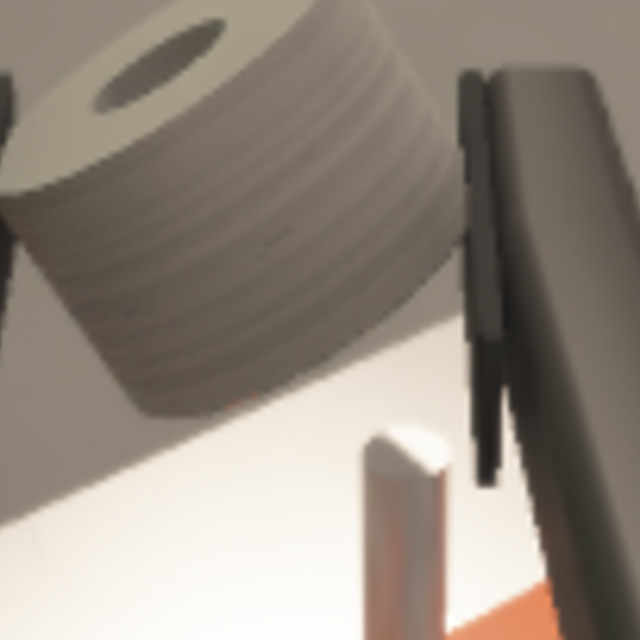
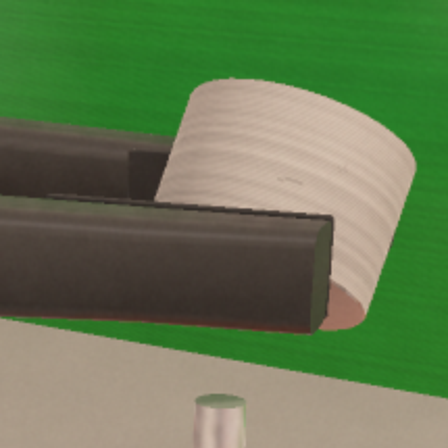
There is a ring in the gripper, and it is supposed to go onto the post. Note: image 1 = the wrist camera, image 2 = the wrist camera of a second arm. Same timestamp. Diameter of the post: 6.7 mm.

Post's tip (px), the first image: [405, 453]
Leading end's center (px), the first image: [306, 290]
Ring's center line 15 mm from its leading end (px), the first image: [196, 124]
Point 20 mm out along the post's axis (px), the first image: [406, 225]
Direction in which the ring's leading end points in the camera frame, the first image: [0.52, 0.80, 0.31]
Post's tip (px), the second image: [220, 401]
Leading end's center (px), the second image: [251, 283]
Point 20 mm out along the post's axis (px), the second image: [228, 243]
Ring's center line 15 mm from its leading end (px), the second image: [289, 173]
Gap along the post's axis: 13.6 mm
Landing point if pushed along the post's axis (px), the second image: [245, 387]
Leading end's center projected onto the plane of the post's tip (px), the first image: [308, 442]
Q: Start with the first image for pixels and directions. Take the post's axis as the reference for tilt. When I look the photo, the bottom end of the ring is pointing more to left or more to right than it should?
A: right
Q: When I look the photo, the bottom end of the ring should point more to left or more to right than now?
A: left
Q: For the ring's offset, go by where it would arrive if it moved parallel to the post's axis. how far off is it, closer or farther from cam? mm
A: farther, 1.4 mm
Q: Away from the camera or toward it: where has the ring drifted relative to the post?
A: Away from it
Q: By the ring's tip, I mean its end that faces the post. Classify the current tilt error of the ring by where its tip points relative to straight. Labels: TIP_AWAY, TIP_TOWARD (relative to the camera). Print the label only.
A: TIP_TOWARD
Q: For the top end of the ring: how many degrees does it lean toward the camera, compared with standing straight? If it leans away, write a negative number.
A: -10.6°
